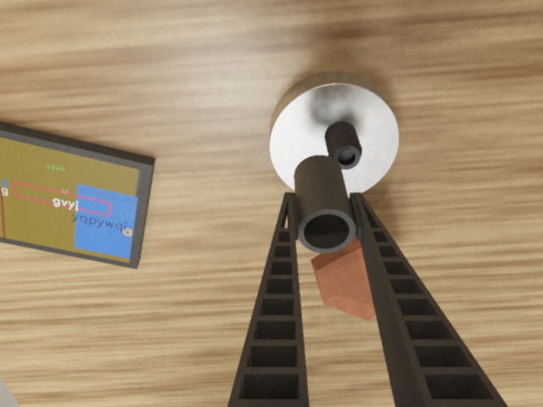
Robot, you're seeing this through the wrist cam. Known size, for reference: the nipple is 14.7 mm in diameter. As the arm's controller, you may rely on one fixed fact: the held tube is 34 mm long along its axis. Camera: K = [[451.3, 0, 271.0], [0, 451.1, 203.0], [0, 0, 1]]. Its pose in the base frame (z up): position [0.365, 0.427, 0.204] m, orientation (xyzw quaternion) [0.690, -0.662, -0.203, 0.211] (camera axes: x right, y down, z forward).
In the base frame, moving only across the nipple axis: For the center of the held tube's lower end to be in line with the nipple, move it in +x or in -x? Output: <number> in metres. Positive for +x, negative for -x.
0.0006
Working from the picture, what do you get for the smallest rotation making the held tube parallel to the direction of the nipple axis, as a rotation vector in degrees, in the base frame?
[0, 3, 0]
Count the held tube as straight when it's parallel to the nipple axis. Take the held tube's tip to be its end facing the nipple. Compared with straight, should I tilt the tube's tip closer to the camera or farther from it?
Farther from the camera.
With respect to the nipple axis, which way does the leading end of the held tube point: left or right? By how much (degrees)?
1° right
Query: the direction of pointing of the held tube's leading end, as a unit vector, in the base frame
[0.04, 0.00, -1.00]
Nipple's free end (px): [346, 158]
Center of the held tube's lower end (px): [317, 175]
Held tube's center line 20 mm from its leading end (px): [322, 206]
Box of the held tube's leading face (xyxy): [293, 154, 342, 195]
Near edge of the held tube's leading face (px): [312, 155]
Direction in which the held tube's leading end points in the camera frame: [0.00, -0.60, 0.80]
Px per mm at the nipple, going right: 2.4
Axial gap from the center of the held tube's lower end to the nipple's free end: 0.0141 m
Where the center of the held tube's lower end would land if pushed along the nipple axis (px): [315, 158]
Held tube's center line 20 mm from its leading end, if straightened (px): [322, 203]
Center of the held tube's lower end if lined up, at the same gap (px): [351, 175]
